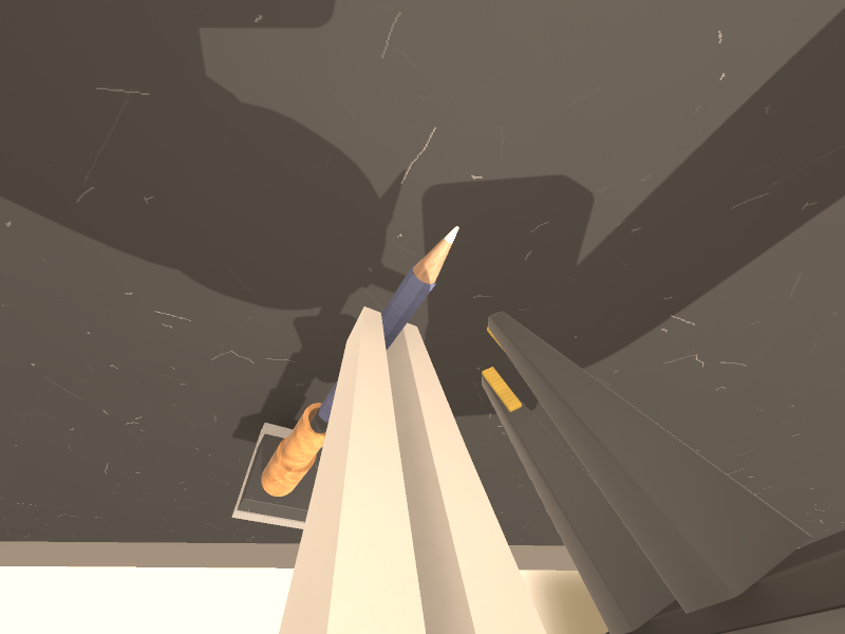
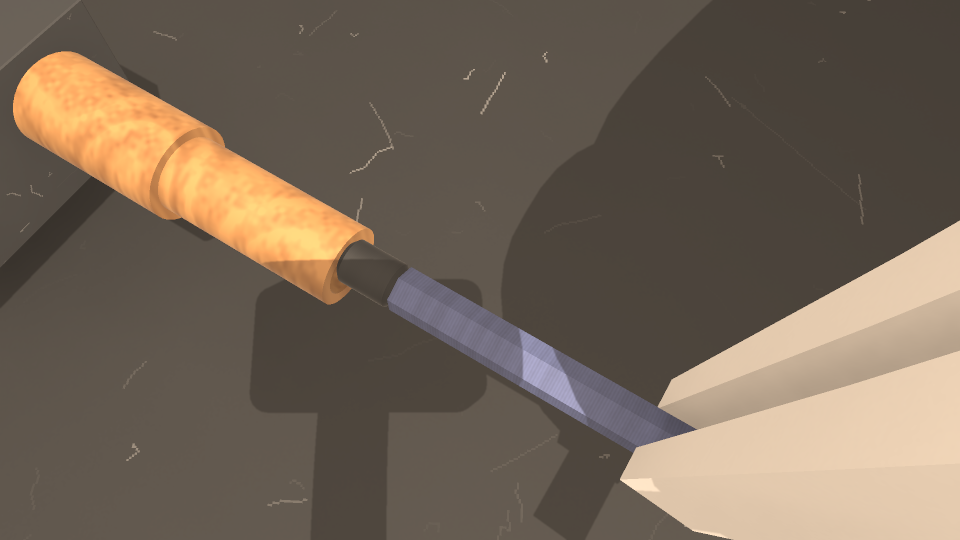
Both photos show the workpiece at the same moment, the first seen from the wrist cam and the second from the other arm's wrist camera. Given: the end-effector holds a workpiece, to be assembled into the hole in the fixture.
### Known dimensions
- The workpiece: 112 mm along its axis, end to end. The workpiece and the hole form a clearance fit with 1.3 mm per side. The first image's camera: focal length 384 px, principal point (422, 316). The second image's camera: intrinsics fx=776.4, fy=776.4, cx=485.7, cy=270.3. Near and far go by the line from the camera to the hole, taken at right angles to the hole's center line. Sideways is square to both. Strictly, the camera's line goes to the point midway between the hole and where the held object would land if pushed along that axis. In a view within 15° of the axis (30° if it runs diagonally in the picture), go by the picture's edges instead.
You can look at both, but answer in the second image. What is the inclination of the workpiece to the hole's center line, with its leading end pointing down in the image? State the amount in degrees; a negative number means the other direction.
0
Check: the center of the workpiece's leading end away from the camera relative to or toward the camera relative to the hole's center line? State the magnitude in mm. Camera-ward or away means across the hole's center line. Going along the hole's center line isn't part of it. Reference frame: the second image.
Toward, 3.2 mm
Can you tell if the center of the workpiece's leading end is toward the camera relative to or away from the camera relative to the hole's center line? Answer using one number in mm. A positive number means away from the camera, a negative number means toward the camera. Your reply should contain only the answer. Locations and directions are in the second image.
-3.2
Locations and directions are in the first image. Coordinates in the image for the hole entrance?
(320, 418)
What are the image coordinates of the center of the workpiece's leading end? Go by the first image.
(319, 425)
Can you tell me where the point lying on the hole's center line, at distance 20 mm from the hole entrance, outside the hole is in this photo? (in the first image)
(336, 396)
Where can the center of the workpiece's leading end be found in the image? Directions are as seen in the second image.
(347, 258)
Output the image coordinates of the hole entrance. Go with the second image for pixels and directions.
(348, 266)
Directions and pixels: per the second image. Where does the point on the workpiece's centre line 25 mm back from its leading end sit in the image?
(467, 327)
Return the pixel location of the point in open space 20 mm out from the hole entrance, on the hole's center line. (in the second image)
(441, 320)
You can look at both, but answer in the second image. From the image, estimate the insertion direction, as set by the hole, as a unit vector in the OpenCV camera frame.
[-0.85, -0.48, 0.21]
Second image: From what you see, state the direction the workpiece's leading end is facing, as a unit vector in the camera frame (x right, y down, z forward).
[-0.85, -0.48, 0.21]
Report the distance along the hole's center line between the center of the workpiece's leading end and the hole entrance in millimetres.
0.1 mm
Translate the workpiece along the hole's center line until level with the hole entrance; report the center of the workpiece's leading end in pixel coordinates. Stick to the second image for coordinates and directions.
(346, 257)
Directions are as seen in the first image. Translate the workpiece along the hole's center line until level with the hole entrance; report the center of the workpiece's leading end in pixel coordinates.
(319, 425)
